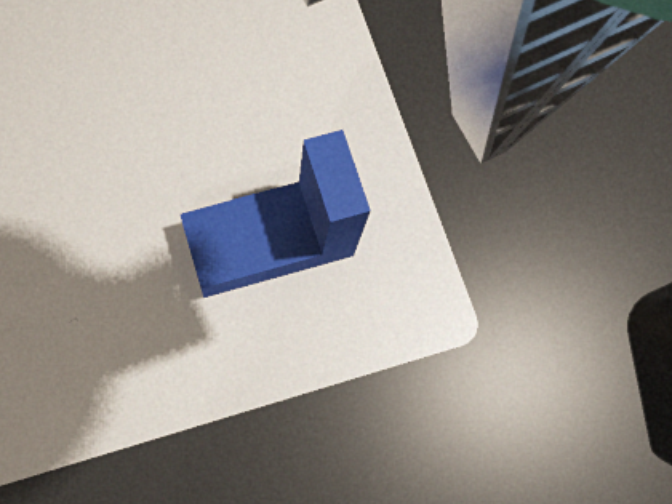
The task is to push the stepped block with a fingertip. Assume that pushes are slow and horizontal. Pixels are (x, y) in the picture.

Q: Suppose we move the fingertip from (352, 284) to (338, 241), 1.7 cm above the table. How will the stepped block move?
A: It slides, and turns counterclockwise by about 15° (seen from above).
